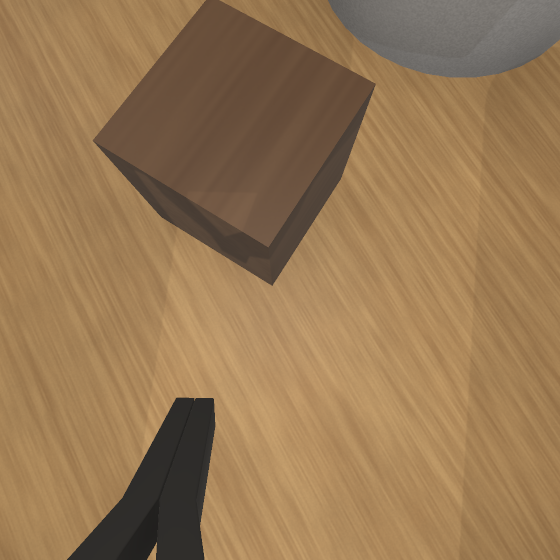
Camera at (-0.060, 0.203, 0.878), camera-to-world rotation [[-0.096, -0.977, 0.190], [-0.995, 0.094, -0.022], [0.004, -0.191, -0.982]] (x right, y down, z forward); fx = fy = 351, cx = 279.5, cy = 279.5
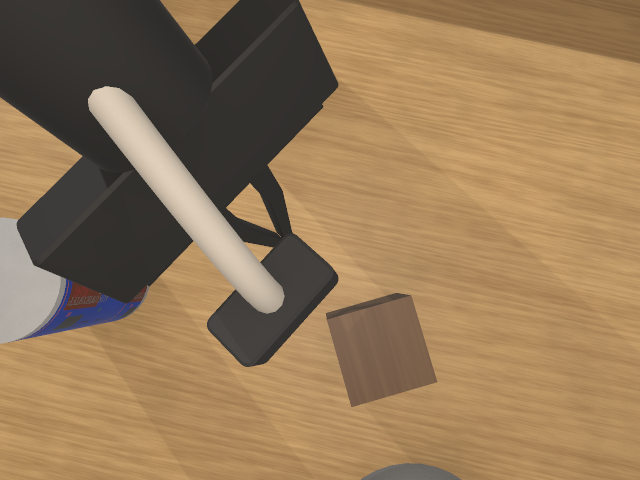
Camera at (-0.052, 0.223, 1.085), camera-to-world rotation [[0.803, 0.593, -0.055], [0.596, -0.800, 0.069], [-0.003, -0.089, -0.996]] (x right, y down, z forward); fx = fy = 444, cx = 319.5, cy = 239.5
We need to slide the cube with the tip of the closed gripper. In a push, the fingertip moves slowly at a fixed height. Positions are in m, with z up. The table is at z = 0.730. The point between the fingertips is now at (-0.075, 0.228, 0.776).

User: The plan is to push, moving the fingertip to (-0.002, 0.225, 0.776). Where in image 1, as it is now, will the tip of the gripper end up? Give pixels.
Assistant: (191, 167)

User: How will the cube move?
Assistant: It slides, and turns clockwise by about 15° (seen from above).

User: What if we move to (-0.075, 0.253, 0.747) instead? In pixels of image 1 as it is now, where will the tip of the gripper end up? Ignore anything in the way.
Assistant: (143, 404)

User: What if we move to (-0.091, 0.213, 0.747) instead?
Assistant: (260, 441)

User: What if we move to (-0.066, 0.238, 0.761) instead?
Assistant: (171, 378)
